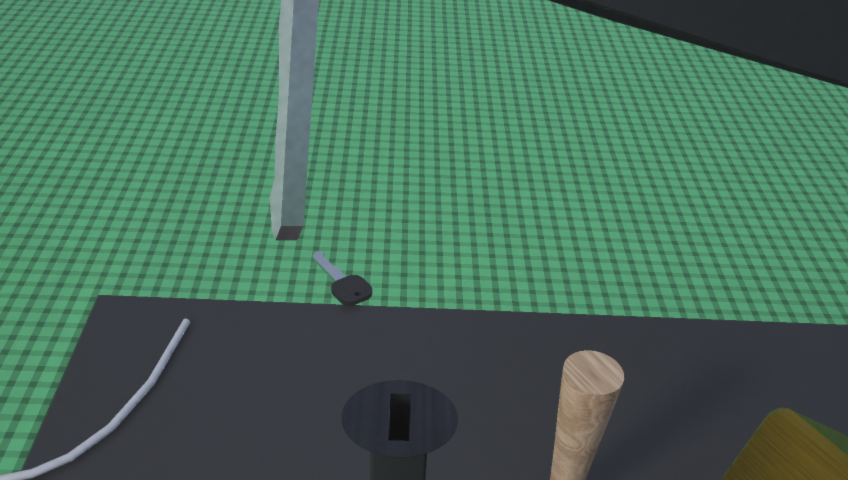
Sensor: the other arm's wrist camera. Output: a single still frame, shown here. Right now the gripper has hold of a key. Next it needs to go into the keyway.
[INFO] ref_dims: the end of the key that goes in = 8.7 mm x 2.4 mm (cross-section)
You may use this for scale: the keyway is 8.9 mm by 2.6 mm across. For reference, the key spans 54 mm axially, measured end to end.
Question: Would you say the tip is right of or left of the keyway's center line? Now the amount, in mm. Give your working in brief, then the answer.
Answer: Tip at [284, 235], keyway at [399, 416]
Gap along the axis ≈ 25.5 mm
Pushed straight in, it lands at [291, 413]
Its miss has a component of 108.0 px left
Scale that way ≈ 7.98 px/mm
Offset = 108.0 / 7.98 = 13.5 mm
Final answer: 13.5 mm left
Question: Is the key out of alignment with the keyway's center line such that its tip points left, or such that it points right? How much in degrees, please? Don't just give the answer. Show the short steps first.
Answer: Tip at [284, 235]
20 mm back along its center line: [295, 57]
If it were straight, that would be at [277, 61]
The difference has a component of 16.7 px right
At about 9.92 px/mm, that's 16.7 / 9.92 = 1.7 mm
Its tail end leans asin(1.7 / 20) = 5° that way, so its tip points left
Final answer: 5 degrees left
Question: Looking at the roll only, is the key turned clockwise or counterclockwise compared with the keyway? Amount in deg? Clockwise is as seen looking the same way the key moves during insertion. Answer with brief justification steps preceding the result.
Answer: Across its tip, its midline runs from [273, 235] to [295, 235]
Matched to the keyway, that would run from [273, 234] to [295, 237]
So it's rolled about 16° counterclockwise
Final answer: 16 degrees counterclockwise
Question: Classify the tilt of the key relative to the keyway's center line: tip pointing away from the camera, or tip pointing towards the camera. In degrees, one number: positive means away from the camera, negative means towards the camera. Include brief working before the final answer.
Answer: Tip at [284, 235]
20 mm back along its center line: [295, 57]
If it were straight, that would be at [277, 61]
The difference has a component of 6.4 px away from the camera
At about 3.07 px/mm, that's 6.4 / 3.07 = 2.1 mm
Its tail end leans asin(2.1 / 20) = 6° that way, so its tip points towards the camera
Final answer: -6
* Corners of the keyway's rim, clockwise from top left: [390, 393], [410, 394], [409, 441], [388, 440]
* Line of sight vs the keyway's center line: 50 degrees
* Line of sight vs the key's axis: 67 degrees
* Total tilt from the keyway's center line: 8 degrees
